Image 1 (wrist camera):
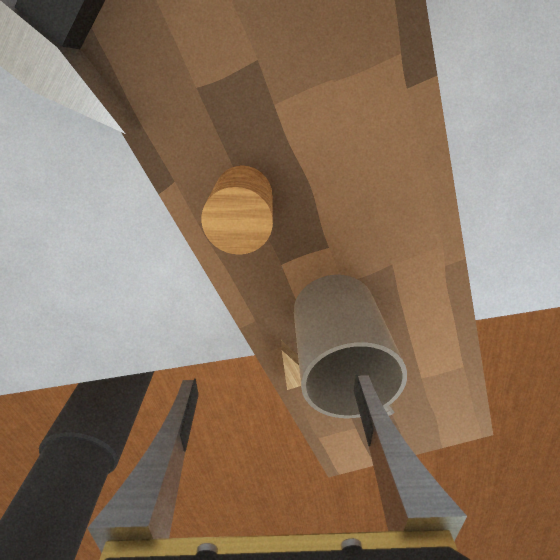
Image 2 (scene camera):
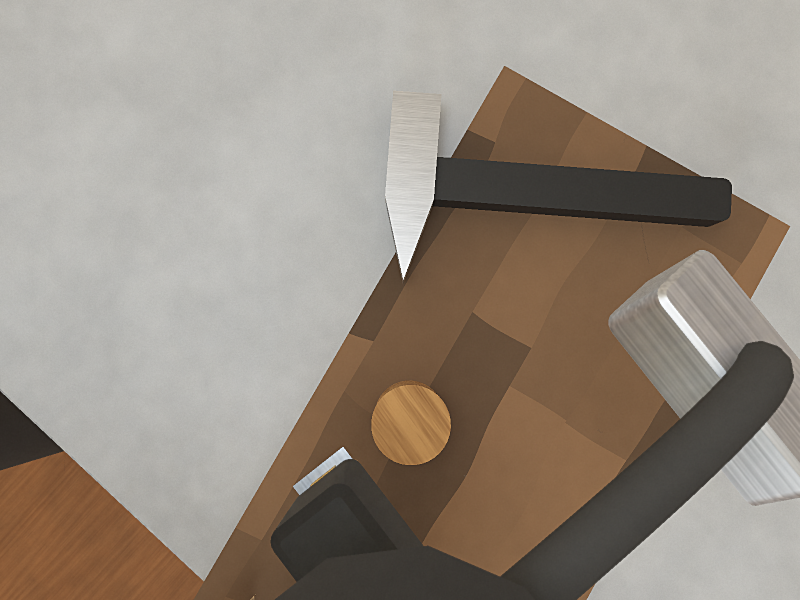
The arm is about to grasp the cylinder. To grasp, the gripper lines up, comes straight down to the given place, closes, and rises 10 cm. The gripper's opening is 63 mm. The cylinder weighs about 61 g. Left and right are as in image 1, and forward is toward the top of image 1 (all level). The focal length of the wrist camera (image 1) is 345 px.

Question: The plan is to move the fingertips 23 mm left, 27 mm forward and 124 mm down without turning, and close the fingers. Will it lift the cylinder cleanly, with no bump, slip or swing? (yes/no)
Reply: yes

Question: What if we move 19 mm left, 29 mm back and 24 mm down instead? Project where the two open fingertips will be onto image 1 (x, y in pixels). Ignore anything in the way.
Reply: (175, 392) and (301, 389)

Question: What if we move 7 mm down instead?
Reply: (200, 374) and (351, 370)

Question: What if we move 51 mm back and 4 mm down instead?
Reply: (211, 454) and (341, 450)

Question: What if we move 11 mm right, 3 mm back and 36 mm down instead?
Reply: (233, 334) and (360, 331)
